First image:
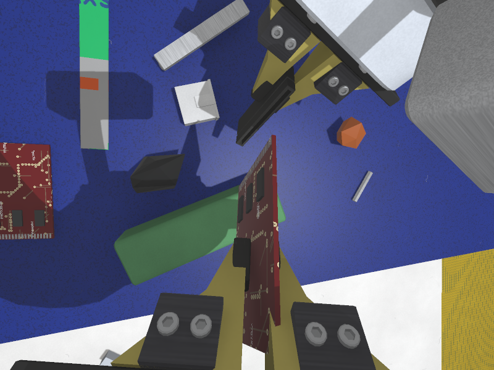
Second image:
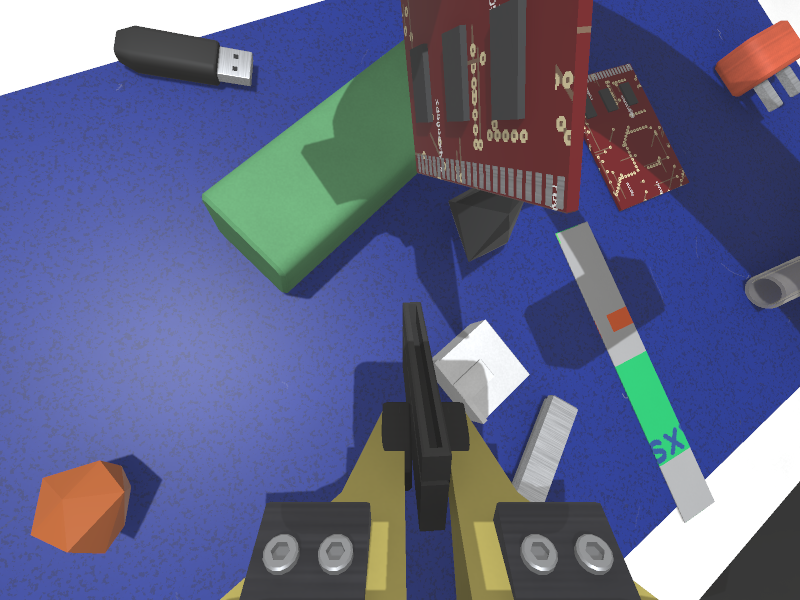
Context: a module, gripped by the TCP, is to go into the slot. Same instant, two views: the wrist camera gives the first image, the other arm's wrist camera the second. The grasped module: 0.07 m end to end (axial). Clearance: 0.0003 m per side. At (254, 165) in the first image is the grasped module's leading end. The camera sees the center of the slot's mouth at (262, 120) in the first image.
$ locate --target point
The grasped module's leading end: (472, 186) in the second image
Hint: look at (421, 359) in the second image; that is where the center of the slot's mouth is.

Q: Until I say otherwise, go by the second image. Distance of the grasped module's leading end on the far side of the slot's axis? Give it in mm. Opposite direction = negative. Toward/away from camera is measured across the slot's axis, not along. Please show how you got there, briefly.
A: The second image: leading end at (472, 186), slot at (421, 359)
The first image: leading end at (254, 165), slot at (262, 120)
Let g be the gap along the axis, d the offset away from the second image's camera, and s the offset to the right in the second image
s ≈ 7.7 mm
In the second image it looks 28.2 mm out along the axis: 0.78 g + 0.63 d - 0.03 s = 28.2
In the first image it looks -2.8 mm across the axis (right is positive): -0.7 d - 0.72 s = -2.8
Solving: g = 39.6 mm, d = -3.9 mm
Answer: -3.9

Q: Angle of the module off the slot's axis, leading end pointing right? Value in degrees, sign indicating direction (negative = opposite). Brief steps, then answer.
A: Leading end at (472, 186)
20 mm back along its center line: (467, 43)
If it were straight, that would be at (485, 41)
The difference has a component of 17.8 px left
At about 7.24 px/mm, that's 17.8 / 7.24 = 2.5 mm
Its tail end leans asin(2.5 / 20) = 7° that way, so its leading end points right
Answer: 7

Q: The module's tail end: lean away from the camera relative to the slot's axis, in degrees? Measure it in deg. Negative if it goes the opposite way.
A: 5

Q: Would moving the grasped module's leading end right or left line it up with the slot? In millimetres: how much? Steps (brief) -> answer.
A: Leading end at (472, 186), slot at (421, 359)
Gap along the axis ≈ 39.9 mm
Pushed straight in, it lands at (456, 374)
Its miss has a component of 35.5 px right
Scale that way ≈ 4.61 px/mm
Offset = 35.5 / 4.61 = 7.7 mm
Answer: Left, 7.7 mm

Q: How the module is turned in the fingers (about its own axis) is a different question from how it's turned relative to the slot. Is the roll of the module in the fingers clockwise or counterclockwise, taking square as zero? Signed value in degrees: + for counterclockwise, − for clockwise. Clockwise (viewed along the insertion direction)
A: -15

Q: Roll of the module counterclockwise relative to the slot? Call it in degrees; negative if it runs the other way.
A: 15

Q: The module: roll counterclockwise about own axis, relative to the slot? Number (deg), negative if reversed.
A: 15
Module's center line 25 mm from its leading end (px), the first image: (252, 217)
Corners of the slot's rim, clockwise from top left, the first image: (288, 89), (291, 91), (241, 144), (238, 143)
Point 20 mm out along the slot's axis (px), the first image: (261, 146)
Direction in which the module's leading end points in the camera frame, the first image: [0.03, -0.89, 0.45]
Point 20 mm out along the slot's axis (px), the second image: (423, 280)
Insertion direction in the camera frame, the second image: [0.00, 0.86, 0.51]
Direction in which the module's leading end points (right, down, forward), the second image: [0.11, 0.90, 0.42]
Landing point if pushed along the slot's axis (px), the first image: (257, 108)
